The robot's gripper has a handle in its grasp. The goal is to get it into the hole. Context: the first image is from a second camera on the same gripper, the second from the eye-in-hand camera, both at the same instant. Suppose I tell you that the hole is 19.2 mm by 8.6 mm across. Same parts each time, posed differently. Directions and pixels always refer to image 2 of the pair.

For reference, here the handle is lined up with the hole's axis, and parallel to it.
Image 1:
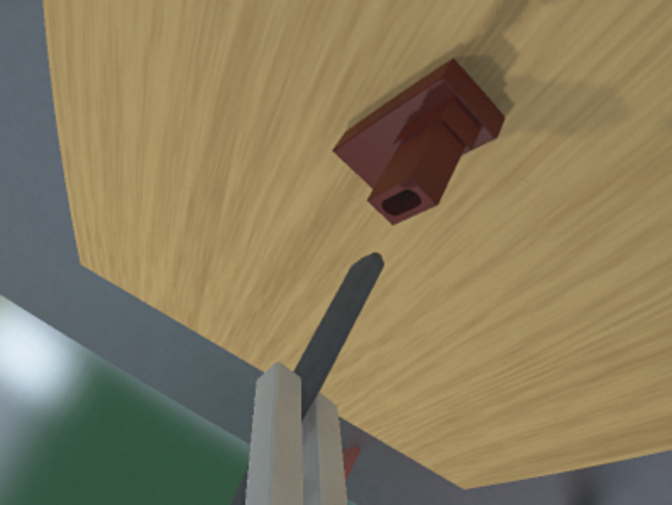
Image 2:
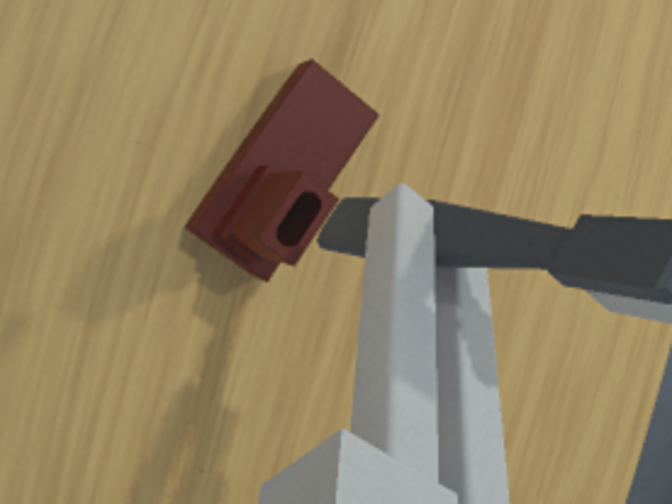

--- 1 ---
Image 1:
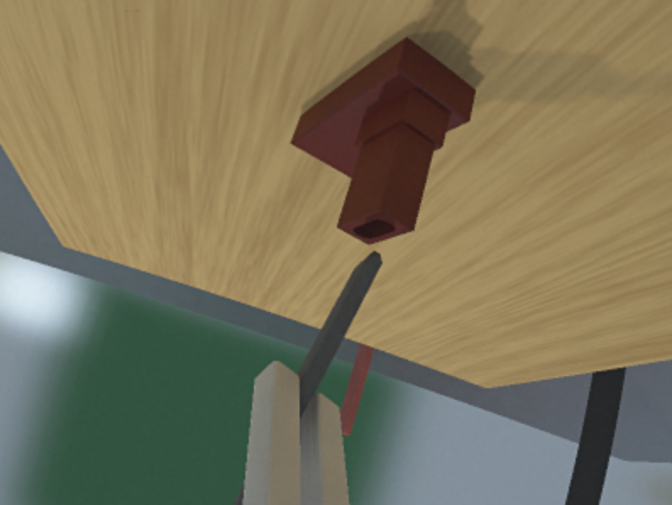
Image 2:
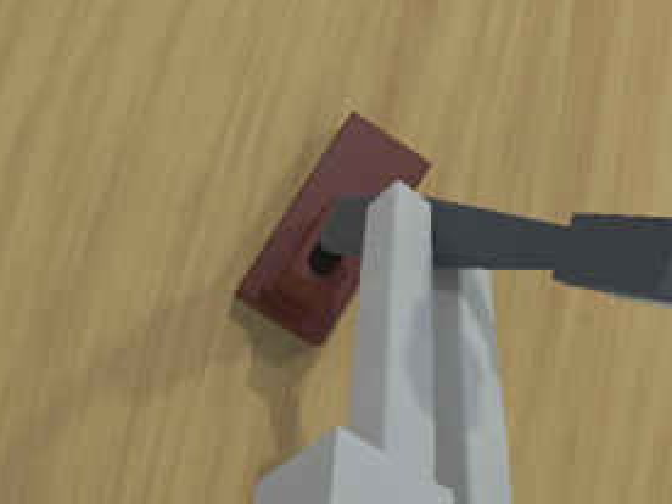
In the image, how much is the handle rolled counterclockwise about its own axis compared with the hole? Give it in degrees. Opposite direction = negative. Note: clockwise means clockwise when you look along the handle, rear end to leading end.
13.0

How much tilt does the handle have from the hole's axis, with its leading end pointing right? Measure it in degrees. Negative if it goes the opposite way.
-10.3

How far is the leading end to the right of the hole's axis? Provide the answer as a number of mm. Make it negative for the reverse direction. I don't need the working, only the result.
-2.2

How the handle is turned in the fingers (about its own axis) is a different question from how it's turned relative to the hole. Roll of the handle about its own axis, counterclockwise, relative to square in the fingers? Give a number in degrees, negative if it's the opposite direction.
13.0
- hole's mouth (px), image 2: [332, 245]
